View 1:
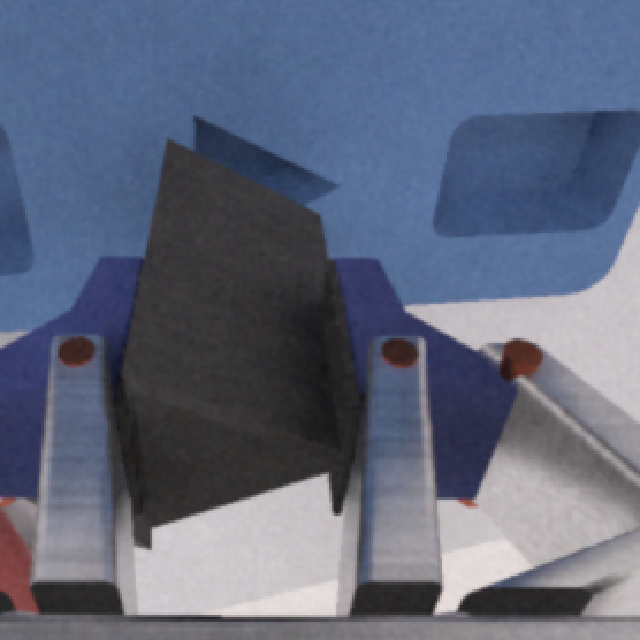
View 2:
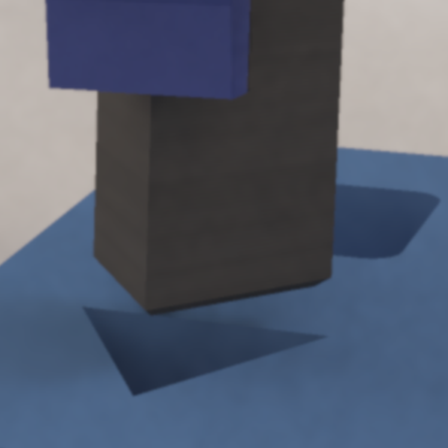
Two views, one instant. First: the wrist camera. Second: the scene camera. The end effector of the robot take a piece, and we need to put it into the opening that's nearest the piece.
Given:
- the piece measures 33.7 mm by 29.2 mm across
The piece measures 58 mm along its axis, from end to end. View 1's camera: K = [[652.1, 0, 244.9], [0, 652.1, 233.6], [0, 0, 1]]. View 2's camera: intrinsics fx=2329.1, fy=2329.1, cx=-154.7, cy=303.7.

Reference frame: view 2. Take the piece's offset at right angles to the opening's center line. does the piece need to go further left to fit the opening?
yes
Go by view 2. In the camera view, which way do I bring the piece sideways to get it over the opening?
To the left
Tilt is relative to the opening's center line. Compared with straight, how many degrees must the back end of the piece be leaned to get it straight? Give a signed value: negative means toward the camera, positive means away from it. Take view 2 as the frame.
-6°
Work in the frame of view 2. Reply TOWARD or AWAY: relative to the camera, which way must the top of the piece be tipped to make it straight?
TOWARD
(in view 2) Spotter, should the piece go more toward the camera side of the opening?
Yes
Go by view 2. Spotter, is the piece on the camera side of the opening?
No
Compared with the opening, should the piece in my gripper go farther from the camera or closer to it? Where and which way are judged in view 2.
It should go closer to the camera.
